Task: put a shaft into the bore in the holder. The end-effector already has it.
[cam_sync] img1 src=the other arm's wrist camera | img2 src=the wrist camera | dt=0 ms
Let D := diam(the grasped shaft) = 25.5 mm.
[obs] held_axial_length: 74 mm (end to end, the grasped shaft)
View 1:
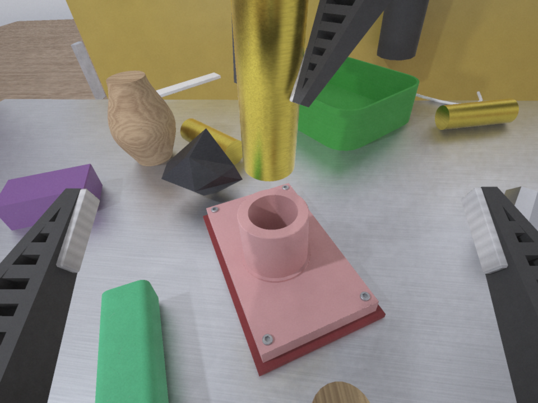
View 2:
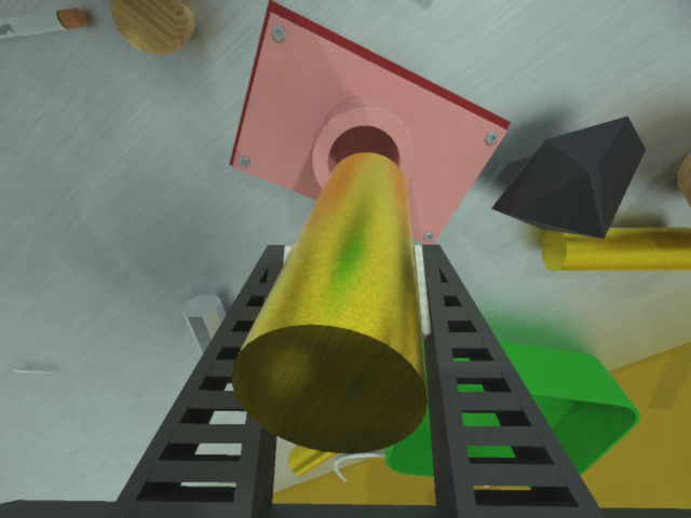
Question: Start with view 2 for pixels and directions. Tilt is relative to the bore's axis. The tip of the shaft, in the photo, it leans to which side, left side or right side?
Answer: right
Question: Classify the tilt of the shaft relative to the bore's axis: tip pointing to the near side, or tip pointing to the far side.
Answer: Far side
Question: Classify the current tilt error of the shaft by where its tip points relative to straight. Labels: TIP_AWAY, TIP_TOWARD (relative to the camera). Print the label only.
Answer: TIP_AWAY
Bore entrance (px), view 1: (272, 211)
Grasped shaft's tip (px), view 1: (268, 163)
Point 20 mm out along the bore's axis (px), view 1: (270, 184)
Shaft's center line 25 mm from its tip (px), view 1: (269, 119)
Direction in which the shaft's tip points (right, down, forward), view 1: [-0.01, 0.69, 0.73]
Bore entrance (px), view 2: (363, 163)
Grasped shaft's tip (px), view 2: (366, 193)
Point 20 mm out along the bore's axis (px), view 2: (365, 180)
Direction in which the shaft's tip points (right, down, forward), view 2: [0.12, -0.52, 0.84]
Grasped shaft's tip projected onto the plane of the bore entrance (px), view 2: (363, 162)
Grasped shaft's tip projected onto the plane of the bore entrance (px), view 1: (272, 211)
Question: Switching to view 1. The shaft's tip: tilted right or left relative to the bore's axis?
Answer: Left
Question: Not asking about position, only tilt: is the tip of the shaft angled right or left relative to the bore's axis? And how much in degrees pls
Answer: Left, 3°
